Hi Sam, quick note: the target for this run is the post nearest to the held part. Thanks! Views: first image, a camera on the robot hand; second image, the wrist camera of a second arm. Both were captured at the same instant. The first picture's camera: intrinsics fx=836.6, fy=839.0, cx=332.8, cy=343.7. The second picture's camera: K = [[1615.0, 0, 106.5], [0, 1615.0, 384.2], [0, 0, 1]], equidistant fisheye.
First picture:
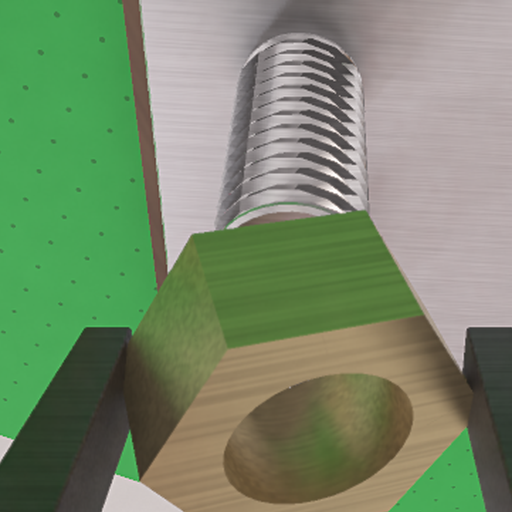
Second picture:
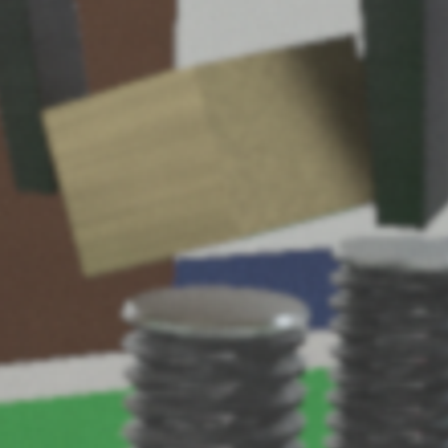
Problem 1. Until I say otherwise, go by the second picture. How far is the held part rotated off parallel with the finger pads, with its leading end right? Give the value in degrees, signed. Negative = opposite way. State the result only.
+17
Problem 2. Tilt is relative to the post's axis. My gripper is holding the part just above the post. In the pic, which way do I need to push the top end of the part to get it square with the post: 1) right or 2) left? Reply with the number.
1
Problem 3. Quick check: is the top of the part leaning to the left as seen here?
Yes.
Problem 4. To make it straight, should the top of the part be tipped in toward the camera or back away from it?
It should be tipped 8 degrees in toward the camera.
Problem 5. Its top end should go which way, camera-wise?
Toward the camera.
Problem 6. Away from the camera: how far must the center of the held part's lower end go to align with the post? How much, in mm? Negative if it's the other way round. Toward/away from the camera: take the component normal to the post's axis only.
-2
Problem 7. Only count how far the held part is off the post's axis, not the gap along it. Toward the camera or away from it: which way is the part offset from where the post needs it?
Away
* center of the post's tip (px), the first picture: [291, 272]
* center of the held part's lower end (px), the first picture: [278, 331]
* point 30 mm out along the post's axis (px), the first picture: [282, 440]
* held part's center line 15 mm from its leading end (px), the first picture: [308, 411]
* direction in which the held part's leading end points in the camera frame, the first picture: [-0.30, -0.68, 0.66]
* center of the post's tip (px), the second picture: [217, 303]
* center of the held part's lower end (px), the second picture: [243, 234]
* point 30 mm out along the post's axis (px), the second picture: [222, 63]
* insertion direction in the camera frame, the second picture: [-0.01, 0.97, 0.25]
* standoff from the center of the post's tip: 8 mm
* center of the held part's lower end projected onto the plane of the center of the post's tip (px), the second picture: [241, 300]
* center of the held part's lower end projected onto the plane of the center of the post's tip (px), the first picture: [281, 290]
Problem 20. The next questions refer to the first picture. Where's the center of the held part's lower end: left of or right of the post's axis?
left
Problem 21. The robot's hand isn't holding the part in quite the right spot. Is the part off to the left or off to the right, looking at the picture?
It's off to the left.
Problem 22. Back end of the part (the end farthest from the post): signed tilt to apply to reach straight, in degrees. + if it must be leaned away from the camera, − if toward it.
2°
